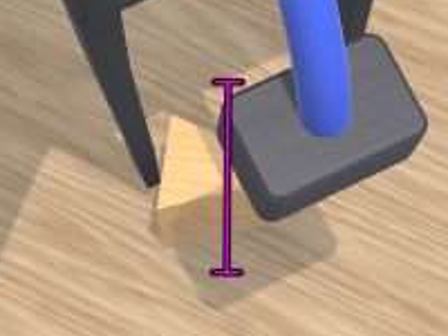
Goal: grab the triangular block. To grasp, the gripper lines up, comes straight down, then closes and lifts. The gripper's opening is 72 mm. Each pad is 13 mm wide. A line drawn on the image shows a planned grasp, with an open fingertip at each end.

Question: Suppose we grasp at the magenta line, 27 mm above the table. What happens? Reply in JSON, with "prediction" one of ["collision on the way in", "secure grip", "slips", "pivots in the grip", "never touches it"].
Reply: {"prediction": "secure grip"}
